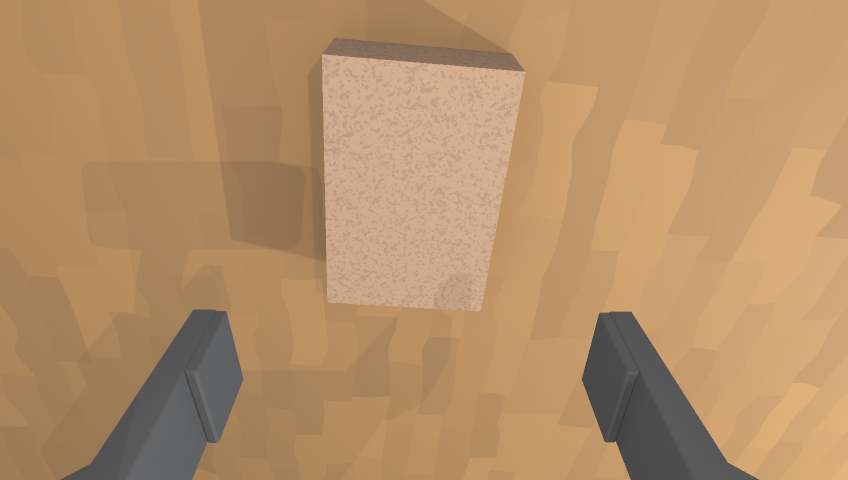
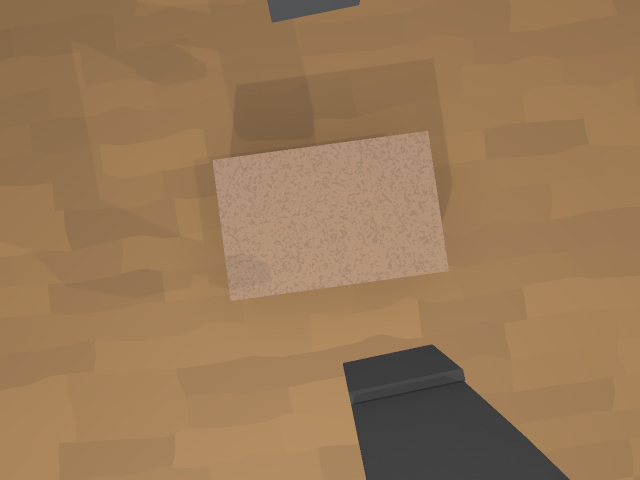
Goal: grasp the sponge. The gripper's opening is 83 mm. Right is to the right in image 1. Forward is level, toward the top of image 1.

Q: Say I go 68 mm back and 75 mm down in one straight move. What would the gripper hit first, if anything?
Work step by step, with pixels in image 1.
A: Path of the gripper's tip: (413, 346) to (417, 337)
Height above the table: 106 mm to 31 mm
Nothing is in the way.
Answer: Nothing
